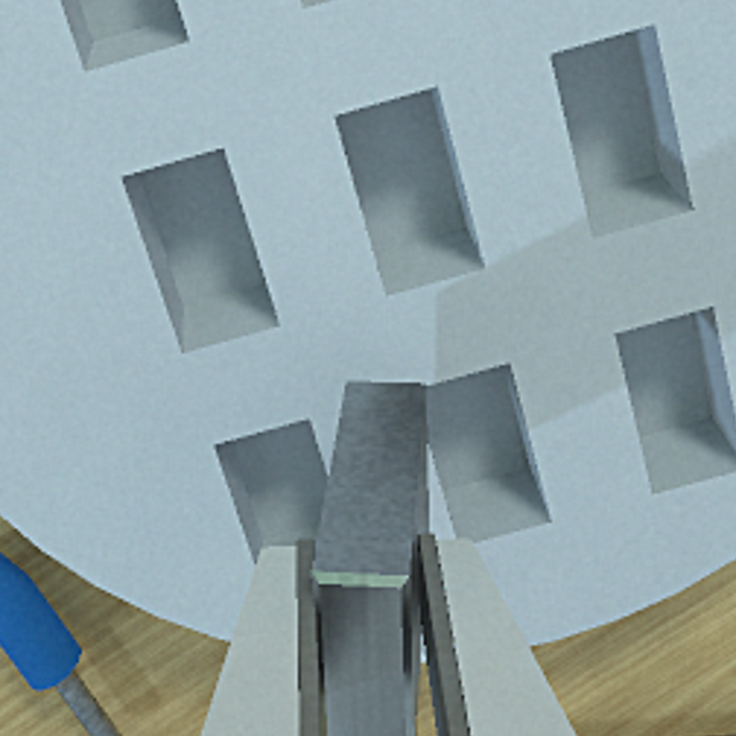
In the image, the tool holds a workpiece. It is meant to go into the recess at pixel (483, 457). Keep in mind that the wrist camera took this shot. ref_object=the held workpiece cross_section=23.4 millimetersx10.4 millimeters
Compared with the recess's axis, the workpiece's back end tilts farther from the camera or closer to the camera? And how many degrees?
0°

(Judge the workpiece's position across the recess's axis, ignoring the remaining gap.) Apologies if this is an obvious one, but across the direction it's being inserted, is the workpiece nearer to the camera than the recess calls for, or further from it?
nearer

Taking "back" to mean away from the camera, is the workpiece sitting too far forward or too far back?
too far forward

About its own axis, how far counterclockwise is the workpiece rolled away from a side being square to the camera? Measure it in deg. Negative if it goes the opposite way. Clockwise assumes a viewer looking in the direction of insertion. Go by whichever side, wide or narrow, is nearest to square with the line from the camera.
+7

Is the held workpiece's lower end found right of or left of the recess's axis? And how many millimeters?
12.4 mm left

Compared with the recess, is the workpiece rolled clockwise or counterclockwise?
clockwise

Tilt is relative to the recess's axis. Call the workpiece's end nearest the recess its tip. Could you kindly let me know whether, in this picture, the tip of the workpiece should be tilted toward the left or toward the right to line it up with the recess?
The tip should be tilted toward the left.

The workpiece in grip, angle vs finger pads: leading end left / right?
right

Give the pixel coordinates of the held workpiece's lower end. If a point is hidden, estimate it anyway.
[389, 454]

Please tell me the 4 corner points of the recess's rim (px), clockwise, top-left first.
[413, 389], [510, 362], [551, 522], [458, 547]

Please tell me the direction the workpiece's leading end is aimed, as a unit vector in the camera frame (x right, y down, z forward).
[0.14, -0.36, 0.92]

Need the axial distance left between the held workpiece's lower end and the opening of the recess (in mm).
11.1

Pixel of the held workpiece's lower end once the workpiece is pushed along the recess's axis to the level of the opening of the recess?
[379, 411]
